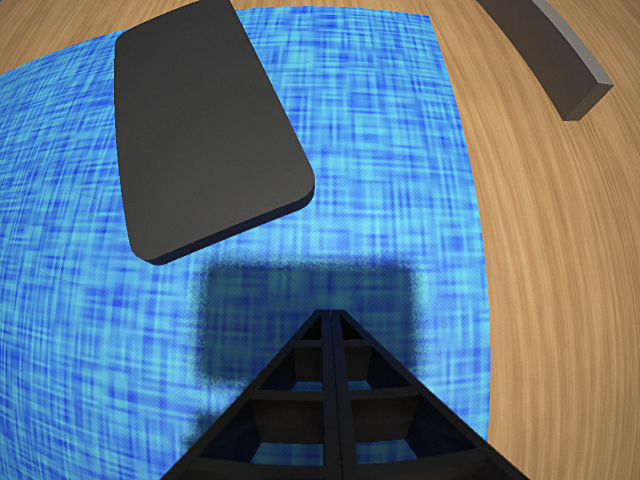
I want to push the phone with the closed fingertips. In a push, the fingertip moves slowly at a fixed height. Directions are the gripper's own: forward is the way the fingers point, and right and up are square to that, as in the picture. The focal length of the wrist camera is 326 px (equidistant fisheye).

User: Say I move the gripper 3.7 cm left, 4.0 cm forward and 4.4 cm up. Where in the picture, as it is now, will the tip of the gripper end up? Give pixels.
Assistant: [223, 147]

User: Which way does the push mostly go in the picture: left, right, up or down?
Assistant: up

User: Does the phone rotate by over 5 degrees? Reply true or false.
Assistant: false

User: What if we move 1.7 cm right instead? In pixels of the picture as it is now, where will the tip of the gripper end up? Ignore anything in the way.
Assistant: [385, 319]
